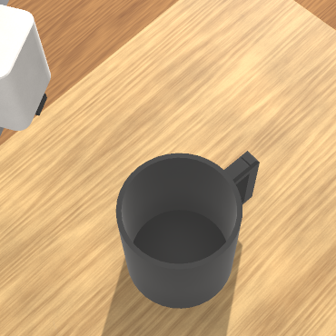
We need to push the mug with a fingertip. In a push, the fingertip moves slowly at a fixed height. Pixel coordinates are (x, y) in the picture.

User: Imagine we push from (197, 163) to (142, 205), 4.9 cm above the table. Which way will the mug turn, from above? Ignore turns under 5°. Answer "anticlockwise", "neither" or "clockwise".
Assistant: anticlockwise
